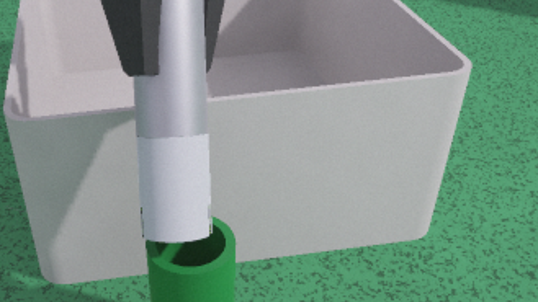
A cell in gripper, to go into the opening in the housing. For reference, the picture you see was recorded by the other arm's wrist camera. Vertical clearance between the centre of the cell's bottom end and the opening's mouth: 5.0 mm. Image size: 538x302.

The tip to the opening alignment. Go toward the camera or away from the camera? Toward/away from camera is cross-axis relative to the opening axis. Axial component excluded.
away
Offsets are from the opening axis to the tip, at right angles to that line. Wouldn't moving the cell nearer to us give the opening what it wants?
No
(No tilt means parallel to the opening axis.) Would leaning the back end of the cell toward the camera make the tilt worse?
No
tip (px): (176, 234)
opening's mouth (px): (190, 241)
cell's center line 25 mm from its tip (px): (172, 151)
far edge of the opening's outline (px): (189, 218)
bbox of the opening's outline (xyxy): [155, 218, 225, 266]
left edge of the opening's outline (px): (155, 243)
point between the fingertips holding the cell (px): (170, 74)
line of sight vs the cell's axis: 76°
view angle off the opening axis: 47°
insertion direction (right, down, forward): [0.05, 0.81, 0.59]
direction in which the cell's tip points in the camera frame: [0.05, 0.99, 0.14]
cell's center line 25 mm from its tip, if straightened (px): (173, 166)
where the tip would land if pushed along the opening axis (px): (177, 246)
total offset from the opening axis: 4.5 mm
